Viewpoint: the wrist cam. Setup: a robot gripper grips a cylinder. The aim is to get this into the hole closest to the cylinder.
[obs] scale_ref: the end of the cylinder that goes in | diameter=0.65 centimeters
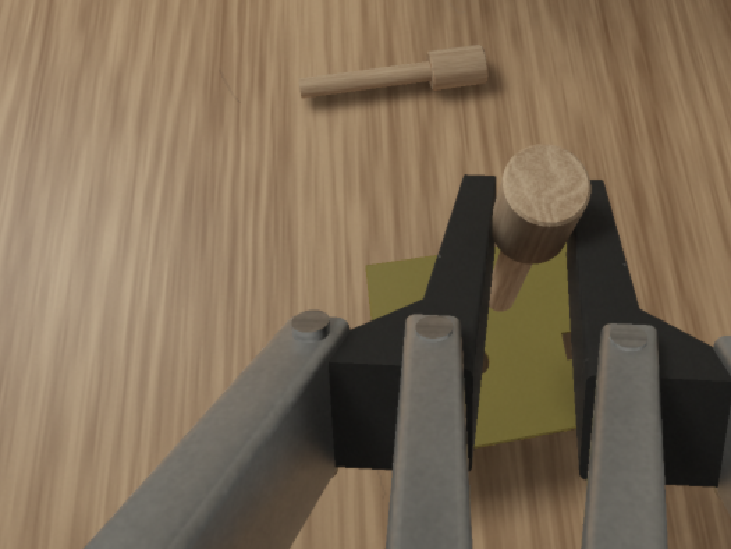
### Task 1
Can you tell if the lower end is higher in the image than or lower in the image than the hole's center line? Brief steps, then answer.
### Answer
Lower end at (499, 296), hole at (476, 361)
Gap along the axis ≈ 37.4 mm
Pushed straight in, it lands at (483, 336)
Its miss has a component of 25.2 px up in the image
Scale that way ≈ 3.99 px/mm
Offset = 25.2 / 3.99 = 6.3 mm
Final answer: Higher
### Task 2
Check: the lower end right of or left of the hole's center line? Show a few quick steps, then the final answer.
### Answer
Lower end at (499, 296), hole at (476, 361)
Gap along the axis ≈ 37.4 mm
Pushed straight in, it lands at (483, 336)
Its miss has a component of 6.3 px right
Scale that way ≈ 3.88 px/mm
Offset = 6.3 / 3.88 = 1.6 mm
Final answer: Right
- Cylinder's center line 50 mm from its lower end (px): (535, 212)
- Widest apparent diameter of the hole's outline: 28 px
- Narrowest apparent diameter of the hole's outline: 26 px
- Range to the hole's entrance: 21.3 cm
